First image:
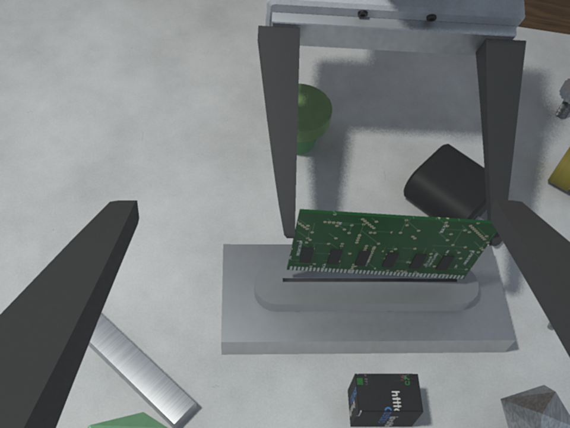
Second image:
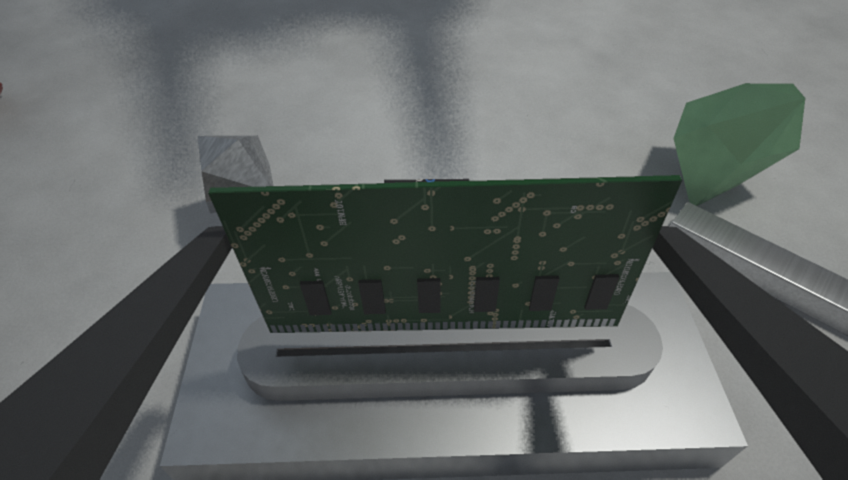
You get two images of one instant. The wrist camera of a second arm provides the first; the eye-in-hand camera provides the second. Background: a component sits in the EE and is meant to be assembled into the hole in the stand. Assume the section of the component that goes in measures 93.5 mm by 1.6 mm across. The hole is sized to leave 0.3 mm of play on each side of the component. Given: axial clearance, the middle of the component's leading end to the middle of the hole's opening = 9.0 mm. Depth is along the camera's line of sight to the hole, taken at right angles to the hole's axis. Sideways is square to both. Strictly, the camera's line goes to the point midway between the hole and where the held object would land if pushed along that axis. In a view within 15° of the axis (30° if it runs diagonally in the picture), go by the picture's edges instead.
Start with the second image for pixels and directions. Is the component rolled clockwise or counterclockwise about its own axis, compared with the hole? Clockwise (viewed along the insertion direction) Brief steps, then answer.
Across its lower end, its midline runs from (279, 330) to (607, 324)
Matched to the hole, that would run from (278, 335) to (606, 319)
So it's rolled about 2° clockwise
So: clockwise
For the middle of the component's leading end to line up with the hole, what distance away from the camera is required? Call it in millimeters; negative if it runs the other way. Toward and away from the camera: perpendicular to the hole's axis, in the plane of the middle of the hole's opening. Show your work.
The second image: lower end at (442, 327), hole at (444, 347)
The first image: lower end at (376, 273), hole at (370, 279)
Let g be the gap along the axis, d the offset away from the second image's camera, and s the offset to the right in the second image
s ≈ -1.1 mm
In the second image it looks 5.2 mm out along the axis: 0.5 g + 0.87 d + 0.01 s = 5.2
In the first image it looks 4.1 mm out along the axis: 0.51 g - 0.83 d - 0.24 s = 4.1
Solving: g = 8.9 mm, d = 0.9 mm
So: -0.9
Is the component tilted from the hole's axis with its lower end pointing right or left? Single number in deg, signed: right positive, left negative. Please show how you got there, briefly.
Lower end at (442, 327)
50 mm back along its center line: (442, 195)
If it were straight, that would be at (452, 195)
The difference has a component of 10.0 px left
At about 4.95 px/mm, that's 10.0 / 4.95 = 2.0 mm
Its tail end leans asin(2.0 / 50) = 2° that way, so its lower end points right
So: 2
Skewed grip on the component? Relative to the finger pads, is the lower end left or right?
right
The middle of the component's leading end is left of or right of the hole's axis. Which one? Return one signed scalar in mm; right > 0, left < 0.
-1.1
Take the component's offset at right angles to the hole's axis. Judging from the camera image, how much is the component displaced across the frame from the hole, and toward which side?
1.1 mm toward the left
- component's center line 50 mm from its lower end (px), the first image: (400, 220)
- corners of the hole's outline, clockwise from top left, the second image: (284, 349), (602, 339), (604, 346), (283, 355)
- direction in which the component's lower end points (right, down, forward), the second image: [0.04, 0.66, 0.75]
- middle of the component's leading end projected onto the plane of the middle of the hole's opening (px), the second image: (441, 344)
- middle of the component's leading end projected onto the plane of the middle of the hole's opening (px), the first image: (372, 281)
